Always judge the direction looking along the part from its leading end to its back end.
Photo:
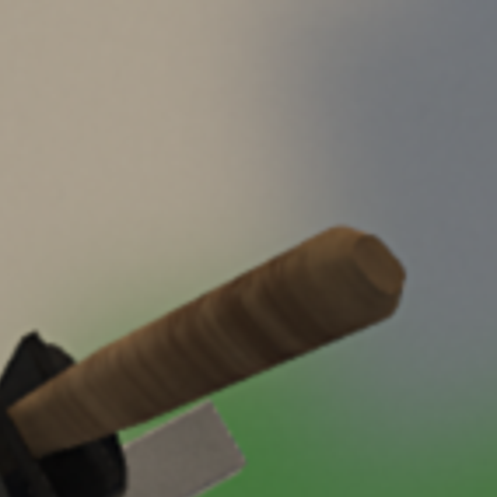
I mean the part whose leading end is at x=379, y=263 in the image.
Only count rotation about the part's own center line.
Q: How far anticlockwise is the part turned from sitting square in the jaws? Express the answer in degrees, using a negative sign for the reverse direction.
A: 17
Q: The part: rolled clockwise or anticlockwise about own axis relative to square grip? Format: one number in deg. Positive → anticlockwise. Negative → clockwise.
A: 17
